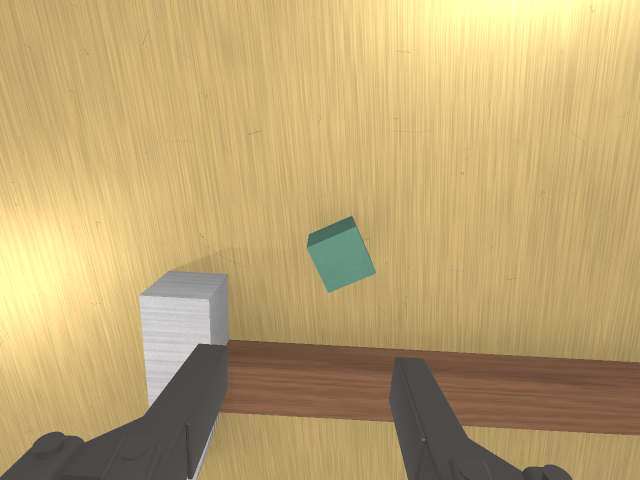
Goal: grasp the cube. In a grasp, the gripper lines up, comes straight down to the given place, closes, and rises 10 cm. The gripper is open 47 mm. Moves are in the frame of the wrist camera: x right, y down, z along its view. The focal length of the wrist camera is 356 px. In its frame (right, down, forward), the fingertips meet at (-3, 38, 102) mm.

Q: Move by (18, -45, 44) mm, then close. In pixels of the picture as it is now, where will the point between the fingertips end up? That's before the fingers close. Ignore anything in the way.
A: (356, 222)

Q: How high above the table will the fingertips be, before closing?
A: 10 mm

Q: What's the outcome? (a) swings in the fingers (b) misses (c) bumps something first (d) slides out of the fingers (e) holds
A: d

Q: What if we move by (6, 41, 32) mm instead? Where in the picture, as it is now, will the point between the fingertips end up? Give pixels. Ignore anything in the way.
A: (327, 450)

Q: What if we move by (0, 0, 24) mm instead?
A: (311, 348)

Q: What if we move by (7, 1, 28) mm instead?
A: (330, 346)

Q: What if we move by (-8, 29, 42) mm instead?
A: (293, 406)

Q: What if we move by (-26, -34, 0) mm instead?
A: (219, 254)

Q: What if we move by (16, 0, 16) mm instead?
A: (358, 355)

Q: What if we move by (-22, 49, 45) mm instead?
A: (260, 452)

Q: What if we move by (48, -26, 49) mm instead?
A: (426, 267)
